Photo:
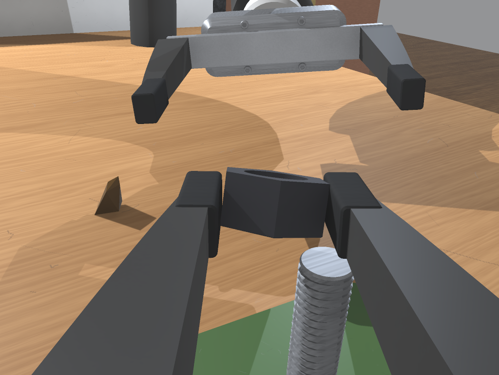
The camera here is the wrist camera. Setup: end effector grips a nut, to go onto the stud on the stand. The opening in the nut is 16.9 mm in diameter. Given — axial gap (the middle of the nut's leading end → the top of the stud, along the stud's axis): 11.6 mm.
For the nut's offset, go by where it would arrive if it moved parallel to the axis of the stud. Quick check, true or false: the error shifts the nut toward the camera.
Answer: True
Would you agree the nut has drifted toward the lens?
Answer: Yes
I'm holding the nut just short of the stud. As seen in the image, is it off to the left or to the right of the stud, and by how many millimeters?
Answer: To the left, 16.5 mm
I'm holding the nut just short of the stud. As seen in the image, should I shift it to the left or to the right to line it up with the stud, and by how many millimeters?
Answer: To the right, 16.5 mm
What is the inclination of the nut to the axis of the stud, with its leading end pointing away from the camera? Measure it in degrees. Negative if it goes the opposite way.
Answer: -20.4
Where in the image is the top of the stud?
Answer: (327, 261)
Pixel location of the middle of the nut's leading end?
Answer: (269, 226)
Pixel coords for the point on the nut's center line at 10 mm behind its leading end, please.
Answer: (274, 188)
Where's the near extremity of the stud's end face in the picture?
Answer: (327, 276)
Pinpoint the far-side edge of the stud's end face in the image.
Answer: (327, 247)
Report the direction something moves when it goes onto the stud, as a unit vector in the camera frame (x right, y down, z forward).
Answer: [-0.05, 0.89, 0.44]
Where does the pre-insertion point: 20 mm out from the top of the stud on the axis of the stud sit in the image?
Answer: (336, 197)
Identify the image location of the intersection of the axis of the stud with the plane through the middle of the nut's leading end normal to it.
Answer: (332, 225)
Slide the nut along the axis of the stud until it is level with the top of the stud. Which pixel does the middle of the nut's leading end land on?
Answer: (266, 262)
